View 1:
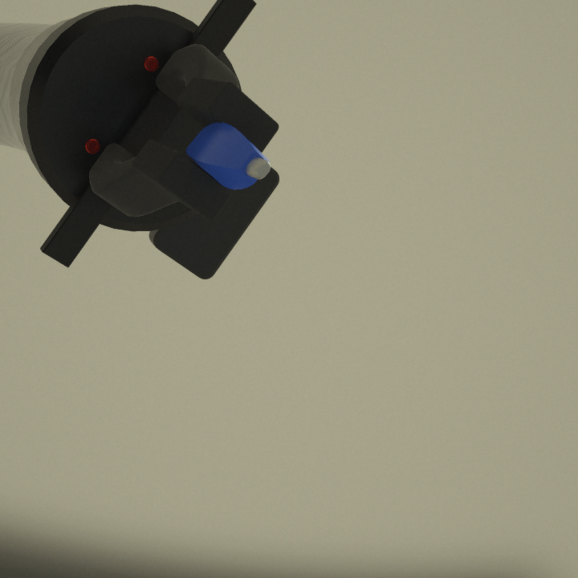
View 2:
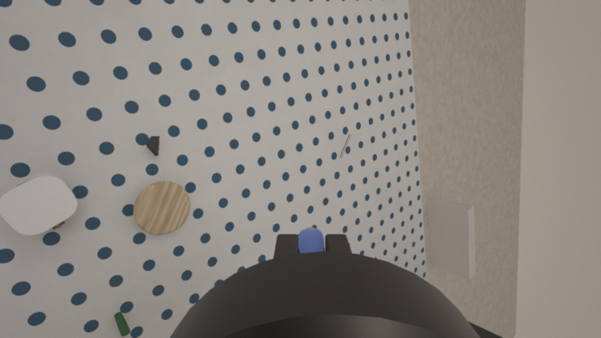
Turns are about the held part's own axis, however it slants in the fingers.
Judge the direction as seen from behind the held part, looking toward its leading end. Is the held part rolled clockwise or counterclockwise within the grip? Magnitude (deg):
Counterclockwise, 4.2 degrees
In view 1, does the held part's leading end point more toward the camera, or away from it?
Toward
